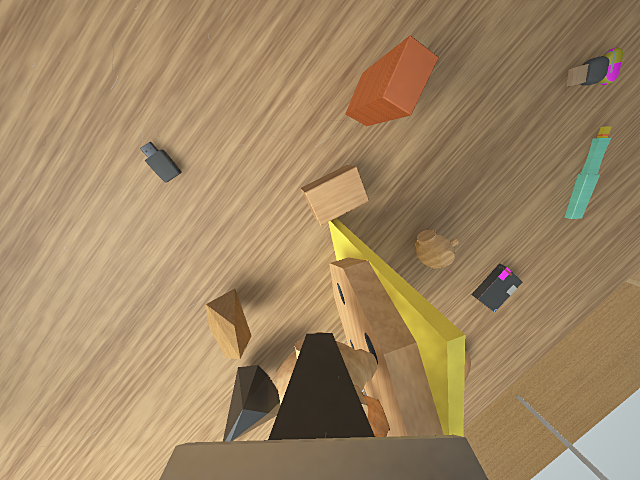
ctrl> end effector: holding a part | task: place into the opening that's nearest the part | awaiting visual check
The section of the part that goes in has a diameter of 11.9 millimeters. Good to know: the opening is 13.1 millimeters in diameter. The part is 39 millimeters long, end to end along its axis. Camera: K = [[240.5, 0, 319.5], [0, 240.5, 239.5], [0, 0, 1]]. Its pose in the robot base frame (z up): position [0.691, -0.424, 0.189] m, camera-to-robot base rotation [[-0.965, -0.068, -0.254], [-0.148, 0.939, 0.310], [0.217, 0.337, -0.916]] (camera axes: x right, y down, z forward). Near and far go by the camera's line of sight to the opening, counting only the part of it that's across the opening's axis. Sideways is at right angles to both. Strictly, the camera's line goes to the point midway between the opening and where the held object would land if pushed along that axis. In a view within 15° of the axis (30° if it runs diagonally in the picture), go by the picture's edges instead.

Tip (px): (374, 361)
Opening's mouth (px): (370, 348)
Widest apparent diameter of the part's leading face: 16 px
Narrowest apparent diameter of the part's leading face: 4 px
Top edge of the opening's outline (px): (365, 334)
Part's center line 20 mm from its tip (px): (327, 376)
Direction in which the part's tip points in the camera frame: [0.96, -0.19, 0.22]
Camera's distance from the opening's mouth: 12.4 cm
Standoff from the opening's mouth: 0.26 cm
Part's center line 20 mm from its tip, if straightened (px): (328, 378)
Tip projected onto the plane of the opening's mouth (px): (380, 359)
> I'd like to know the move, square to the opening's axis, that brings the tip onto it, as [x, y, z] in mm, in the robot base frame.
[-1.9, 4.8, -10.9]
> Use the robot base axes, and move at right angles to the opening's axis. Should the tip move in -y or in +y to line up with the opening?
+y
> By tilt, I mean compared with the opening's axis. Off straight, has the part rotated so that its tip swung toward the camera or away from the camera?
Away from the camera
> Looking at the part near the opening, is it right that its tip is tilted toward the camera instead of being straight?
No
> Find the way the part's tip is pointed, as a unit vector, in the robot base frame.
[-0.97, -0.25, -0.05]
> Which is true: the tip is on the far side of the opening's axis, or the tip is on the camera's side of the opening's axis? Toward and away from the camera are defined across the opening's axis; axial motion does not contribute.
Camera's side
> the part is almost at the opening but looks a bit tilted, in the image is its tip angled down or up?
its tip is angled down.
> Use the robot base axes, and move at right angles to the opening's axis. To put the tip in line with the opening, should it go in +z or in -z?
-z
